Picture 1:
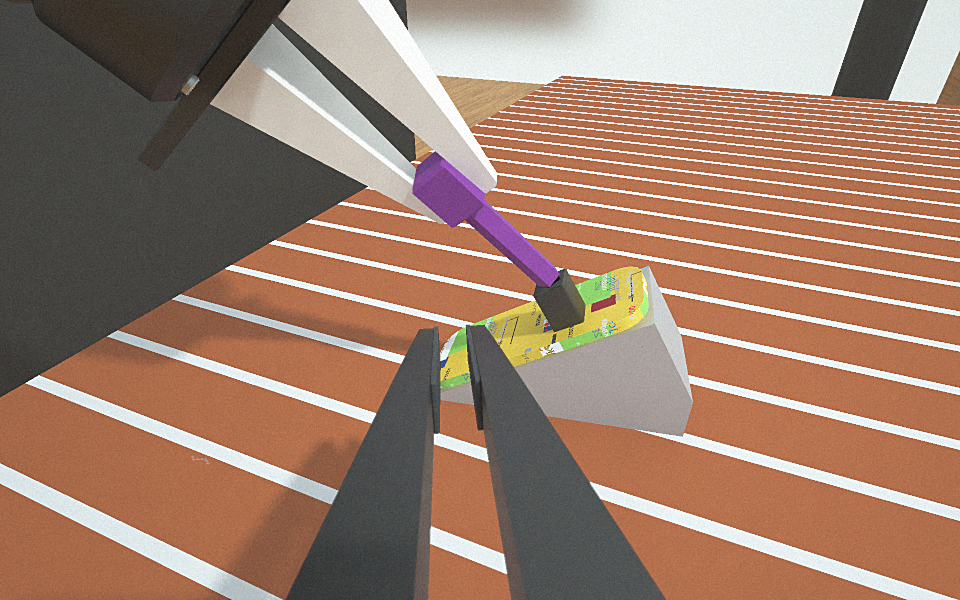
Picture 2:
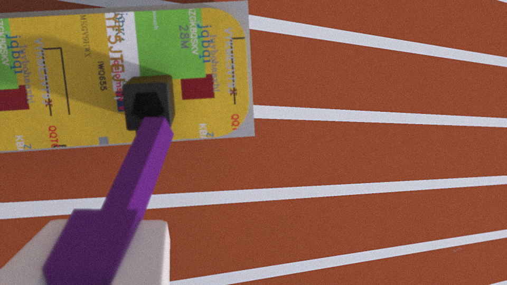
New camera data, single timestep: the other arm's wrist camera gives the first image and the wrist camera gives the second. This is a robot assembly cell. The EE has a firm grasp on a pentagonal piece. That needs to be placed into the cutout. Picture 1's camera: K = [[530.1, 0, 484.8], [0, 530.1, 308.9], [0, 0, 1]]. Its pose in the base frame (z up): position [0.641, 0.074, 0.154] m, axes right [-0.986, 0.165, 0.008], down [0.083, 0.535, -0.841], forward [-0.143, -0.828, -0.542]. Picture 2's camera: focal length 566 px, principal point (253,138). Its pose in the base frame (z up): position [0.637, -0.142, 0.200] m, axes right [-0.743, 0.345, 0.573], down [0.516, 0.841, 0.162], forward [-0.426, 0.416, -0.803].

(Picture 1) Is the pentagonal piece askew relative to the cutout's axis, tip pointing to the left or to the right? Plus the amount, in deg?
15° right
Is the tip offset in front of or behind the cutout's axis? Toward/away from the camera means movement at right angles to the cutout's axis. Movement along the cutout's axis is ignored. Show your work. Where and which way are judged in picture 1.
Tip at (548,277), cutout at (549,281)
Gap along the axis ≈ 4.3 mm
Pushed straight in, it lands at (554,286)
Its miss has a component of 6.8 px toward the viewer
Scale that way ≈ 1.07 px/mm
Offset = 6.8 / 1.07 = 6.4 mm
=> in front
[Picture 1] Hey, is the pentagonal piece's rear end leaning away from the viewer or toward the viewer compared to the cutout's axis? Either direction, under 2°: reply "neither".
toward
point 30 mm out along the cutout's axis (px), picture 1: (511,214)
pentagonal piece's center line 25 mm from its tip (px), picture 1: (505,236)
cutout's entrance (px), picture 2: (146,106)
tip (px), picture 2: (156,129)
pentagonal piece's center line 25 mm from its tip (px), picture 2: (133,183)
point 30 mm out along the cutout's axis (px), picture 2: (132,129)
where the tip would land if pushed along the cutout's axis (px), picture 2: (158,126)
